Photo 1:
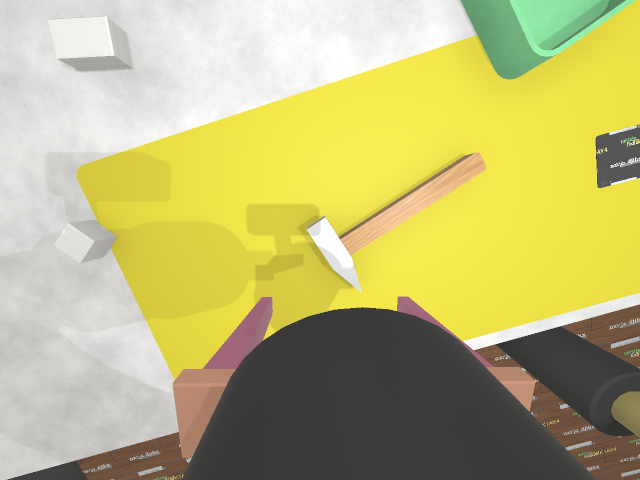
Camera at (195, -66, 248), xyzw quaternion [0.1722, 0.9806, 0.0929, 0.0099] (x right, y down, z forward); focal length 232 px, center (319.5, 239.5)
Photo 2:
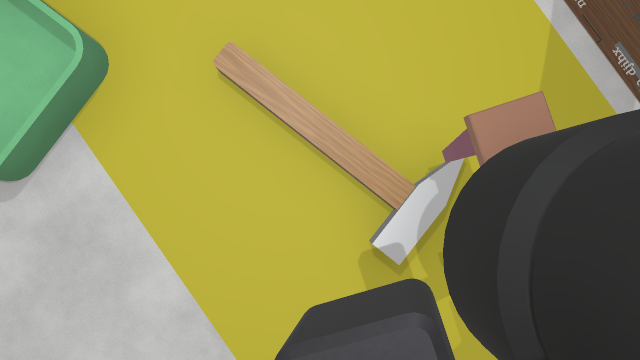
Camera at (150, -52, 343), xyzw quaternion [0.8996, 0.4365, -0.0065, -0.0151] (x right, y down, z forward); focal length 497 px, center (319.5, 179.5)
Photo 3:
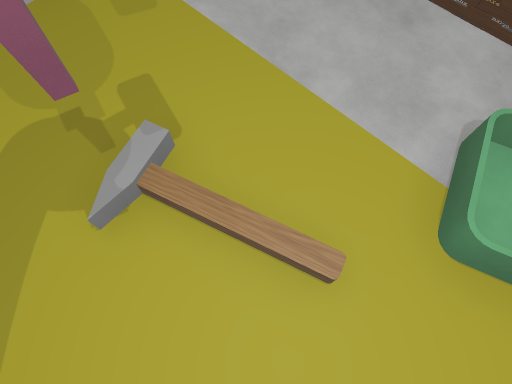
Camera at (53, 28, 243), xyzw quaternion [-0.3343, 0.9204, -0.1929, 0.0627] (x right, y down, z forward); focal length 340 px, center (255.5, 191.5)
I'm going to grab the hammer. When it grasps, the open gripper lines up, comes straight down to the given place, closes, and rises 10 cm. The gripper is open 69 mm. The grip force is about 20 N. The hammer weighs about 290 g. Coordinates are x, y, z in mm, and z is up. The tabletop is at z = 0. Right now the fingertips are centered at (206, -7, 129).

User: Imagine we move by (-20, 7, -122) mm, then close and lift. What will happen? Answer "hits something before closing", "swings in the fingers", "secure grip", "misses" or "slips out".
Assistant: secure grip
